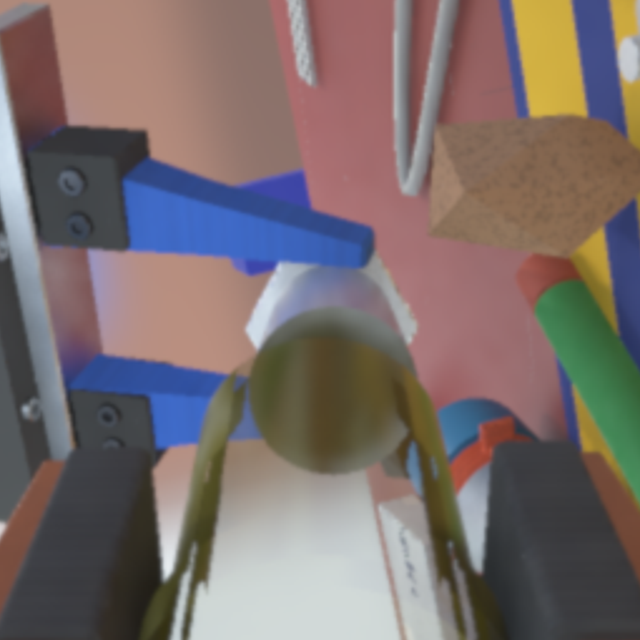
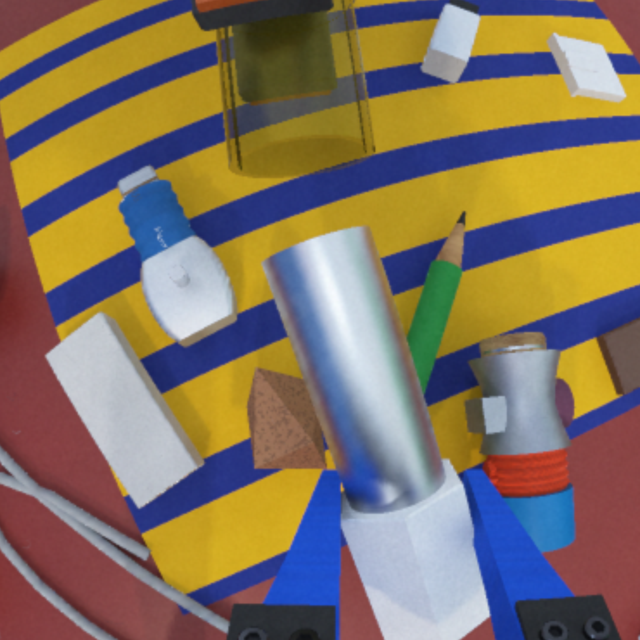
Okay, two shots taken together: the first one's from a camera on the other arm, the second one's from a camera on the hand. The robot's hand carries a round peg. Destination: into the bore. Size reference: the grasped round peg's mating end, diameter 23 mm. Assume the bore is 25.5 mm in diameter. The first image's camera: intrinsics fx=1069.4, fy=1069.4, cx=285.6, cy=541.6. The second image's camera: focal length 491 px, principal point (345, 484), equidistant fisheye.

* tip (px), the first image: (333, 392)
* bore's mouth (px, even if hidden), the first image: (320, 452)
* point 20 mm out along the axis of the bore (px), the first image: (319, 385)
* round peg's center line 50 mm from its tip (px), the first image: (332, 333)
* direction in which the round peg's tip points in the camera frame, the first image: [-0.04, 0.34, -0.94]
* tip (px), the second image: (315, 244)
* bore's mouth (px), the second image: (302, 158)
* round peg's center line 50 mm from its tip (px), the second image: (389, 465)
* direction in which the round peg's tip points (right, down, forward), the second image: [-0.32, -0.88, -0.36]
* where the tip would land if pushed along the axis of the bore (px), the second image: (304, 160)
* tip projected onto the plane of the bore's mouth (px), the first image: (335, 455)

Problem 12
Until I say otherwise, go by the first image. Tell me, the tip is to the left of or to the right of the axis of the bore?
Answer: right

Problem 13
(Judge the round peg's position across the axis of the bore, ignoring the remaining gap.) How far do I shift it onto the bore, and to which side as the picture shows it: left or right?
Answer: 1.8 mm to the left

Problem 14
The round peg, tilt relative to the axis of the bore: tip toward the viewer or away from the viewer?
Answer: toward

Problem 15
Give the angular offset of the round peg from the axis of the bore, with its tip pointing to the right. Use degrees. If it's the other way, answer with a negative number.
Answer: 0

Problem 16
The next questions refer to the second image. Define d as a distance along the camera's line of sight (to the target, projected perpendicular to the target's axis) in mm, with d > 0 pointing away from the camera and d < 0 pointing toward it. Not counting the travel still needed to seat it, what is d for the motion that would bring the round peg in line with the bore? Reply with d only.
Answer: -1.8
